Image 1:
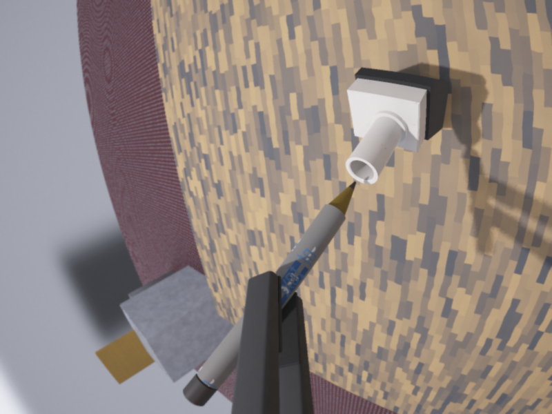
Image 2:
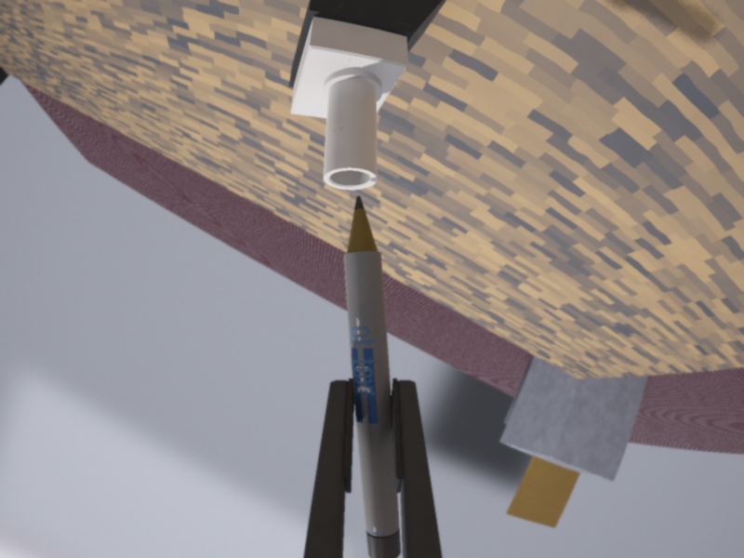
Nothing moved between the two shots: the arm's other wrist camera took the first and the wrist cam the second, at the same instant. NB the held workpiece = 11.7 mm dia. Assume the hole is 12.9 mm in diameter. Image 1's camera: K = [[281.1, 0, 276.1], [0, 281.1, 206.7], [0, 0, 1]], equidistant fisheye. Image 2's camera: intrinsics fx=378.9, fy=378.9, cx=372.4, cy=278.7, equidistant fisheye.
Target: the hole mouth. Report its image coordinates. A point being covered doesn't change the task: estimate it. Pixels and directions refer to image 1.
(361, 171)

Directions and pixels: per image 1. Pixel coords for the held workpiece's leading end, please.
(355, 181)

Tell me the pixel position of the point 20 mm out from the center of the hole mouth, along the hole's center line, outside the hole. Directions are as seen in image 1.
(341, 201)

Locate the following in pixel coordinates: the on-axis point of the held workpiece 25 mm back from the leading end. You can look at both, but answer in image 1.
(327, 223)

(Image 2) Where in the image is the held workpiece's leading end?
(358, 196)

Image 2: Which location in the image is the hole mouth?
(350, 179)

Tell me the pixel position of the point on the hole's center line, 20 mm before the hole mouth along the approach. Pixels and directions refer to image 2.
(349, 239)

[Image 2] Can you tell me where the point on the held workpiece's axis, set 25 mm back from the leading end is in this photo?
(363, 273)

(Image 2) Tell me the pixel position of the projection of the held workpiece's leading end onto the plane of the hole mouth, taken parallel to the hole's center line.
(358, 182)

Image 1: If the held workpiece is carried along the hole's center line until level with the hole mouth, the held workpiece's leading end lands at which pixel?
(359, 174)

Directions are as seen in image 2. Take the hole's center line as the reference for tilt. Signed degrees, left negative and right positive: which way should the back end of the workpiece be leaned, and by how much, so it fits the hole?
-4°

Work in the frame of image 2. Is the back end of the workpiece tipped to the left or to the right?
right

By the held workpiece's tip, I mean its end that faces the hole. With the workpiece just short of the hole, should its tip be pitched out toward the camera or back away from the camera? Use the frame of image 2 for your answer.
Back away from the camera

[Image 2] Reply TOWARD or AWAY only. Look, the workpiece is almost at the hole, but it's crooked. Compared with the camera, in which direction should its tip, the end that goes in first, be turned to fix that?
AWAY

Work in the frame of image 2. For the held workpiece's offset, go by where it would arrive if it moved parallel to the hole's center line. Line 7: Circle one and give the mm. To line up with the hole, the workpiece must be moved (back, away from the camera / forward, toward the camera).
Forward, toward the camera, 2.0 mm

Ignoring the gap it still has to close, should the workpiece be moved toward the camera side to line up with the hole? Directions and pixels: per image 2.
Yes

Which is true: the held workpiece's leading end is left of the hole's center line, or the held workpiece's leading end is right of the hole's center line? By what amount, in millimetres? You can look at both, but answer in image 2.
right, 2.7 mm

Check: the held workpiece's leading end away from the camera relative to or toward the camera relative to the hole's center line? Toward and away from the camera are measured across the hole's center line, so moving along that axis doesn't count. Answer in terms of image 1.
away

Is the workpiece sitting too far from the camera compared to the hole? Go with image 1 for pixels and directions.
Yes
